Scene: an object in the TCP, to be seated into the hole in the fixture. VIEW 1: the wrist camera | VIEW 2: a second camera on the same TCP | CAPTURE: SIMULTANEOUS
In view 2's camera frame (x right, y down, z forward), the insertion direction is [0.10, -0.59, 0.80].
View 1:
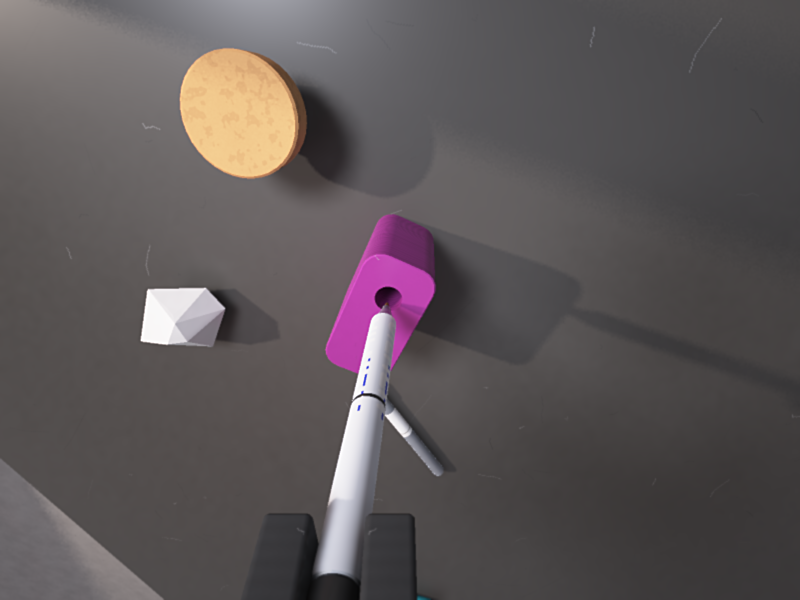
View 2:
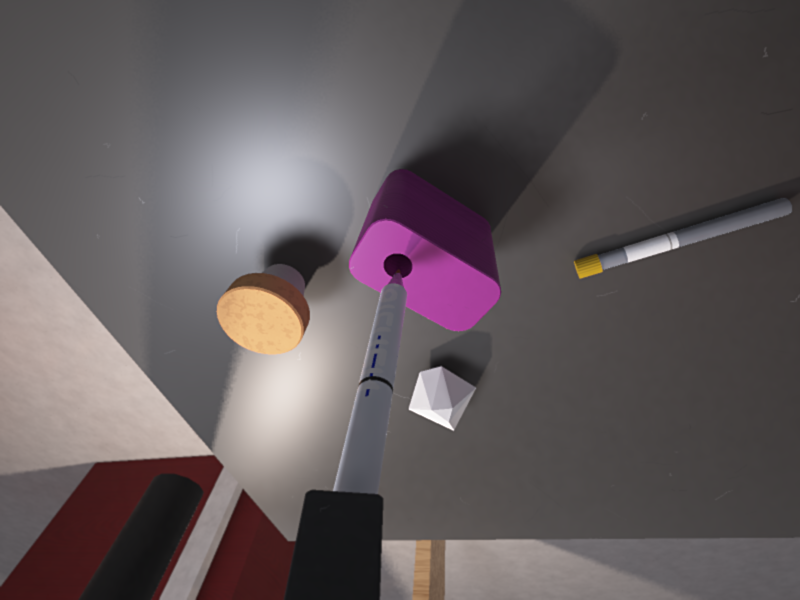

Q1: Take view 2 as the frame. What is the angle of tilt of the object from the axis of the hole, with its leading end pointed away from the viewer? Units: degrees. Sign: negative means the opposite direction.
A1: 0
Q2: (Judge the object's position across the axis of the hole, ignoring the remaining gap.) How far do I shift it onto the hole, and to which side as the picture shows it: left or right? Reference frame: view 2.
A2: 0.7 mm to the left
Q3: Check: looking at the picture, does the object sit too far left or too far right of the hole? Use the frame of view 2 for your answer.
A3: Too far right
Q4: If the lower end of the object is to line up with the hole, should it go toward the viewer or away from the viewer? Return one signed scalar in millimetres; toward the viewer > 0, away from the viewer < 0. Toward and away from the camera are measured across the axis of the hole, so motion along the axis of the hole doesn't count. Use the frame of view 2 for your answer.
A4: 0.2
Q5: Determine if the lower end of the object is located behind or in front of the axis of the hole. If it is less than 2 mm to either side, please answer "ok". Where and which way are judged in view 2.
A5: ok
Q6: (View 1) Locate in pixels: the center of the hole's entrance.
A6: (388, 299)
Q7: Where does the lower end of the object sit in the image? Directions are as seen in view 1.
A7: (387, 303)
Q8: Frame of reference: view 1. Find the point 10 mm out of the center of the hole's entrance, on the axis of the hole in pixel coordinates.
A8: (386, 310)
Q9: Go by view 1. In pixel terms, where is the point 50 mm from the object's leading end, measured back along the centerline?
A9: (373, 380)
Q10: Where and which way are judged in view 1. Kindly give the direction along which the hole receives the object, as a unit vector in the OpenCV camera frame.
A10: [0.06, -0.47, 0.88]
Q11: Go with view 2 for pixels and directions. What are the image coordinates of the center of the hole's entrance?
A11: (397, 266)
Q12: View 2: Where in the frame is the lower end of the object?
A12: (398, 270)
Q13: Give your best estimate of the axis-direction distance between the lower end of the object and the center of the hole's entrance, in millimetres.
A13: 2.6 mm
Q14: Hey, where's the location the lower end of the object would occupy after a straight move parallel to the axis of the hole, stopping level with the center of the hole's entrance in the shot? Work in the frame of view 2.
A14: (399, 266)
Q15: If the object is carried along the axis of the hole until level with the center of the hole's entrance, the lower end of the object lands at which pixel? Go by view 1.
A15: (387, 300)
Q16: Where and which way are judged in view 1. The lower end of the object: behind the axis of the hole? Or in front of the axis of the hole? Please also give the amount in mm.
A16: Behind, 0.7 mm
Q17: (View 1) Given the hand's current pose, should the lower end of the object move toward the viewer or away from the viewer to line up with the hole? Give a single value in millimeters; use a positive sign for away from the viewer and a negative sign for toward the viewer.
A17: -0.7
